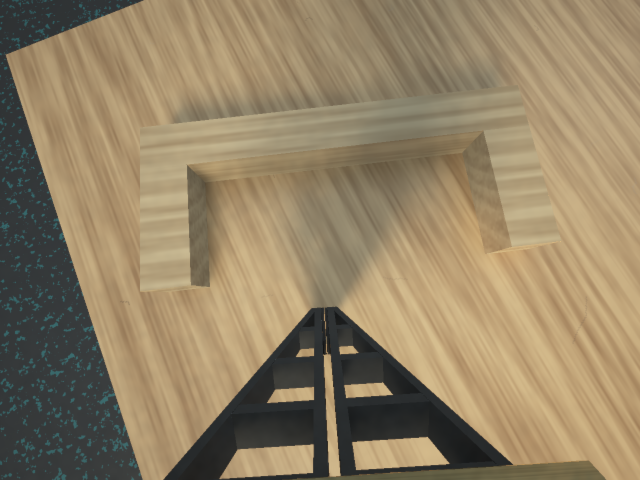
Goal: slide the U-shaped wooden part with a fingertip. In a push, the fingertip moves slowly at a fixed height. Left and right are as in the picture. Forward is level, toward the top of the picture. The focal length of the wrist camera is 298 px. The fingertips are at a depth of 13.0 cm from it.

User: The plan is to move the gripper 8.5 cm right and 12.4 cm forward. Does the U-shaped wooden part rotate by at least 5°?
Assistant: Yes

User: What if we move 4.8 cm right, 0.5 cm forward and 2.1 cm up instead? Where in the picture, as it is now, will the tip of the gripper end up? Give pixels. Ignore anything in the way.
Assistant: (455, 303)

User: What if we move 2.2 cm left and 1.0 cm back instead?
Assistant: (272, 338)
